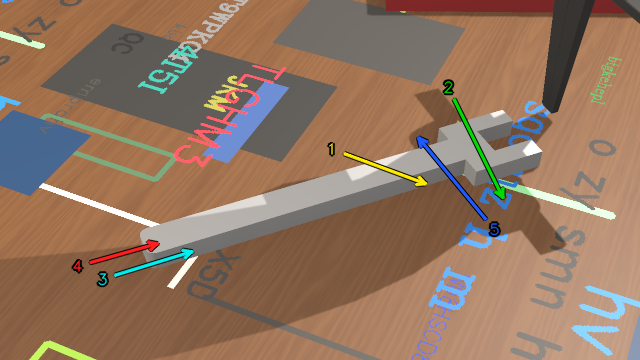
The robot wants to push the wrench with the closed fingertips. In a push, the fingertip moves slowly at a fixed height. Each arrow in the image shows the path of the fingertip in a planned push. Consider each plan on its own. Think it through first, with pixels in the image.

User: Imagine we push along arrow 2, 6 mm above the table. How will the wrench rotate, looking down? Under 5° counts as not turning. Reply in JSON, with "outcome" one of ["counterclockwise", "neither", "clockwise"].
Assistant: Center of mass: (362, 184)
Path: (454, 99) to (502, 197)
Looking along the push, its line passes 76 mm left of the center of mass.
Pushing on the left turns it clockwise.
Answer: {"outcome": "clockwise"}

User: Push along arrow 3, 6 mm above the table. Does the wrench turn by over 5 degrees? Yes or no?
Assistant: Center of mass: (362, 184)
Path: (115, 275) to (191, 251)
Looking along the push, its line passes 11 mm right of the center of mass.
The fingertip meets that side 40° from head-on, so it slides along it, and the force ends up near the center of mass.
Answer: No

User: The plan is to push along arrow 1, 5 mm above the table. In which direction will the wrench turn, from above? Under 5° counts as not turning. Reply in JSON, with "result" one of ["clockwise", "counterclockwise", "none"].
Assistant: Center of mass: (362, 184)
Path: (344, 153) to (425, 183)
Looking along the push, its line passes 20 mm left of the center of mass.
Pushing on the left turns it clockwise.
Answer: {"result": "clockwise"}
